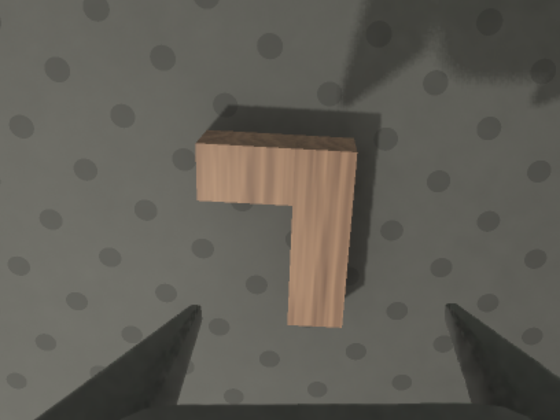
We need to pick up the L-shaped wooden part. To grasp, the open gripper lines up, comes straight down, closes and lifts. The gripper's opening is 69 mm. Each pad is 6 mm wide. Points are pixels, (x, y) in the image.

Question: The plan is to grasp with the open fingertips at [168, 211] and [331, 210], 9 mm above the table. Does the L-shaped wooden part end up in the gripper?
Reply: No
